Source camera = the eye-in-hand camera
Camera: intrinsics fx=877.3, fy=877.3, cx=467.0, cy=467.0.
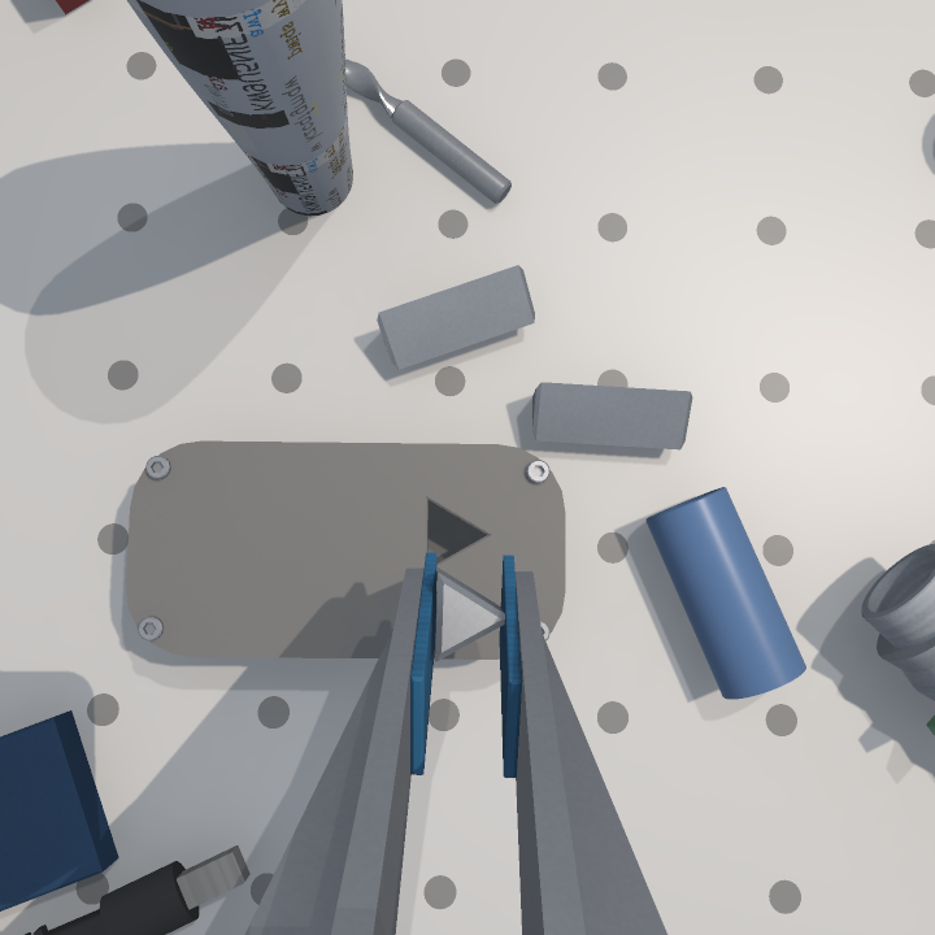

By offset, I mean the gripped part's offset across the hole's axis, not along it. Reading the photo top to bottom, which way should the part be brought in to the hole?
Toward the top
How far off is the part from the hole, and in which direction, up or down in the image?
13 mm down
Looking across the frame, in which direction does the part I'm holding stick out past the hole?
To the right.
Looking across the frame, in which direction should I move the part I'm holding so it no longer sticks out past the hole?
To the left.
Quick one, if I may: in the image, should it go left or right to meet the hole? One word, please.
left
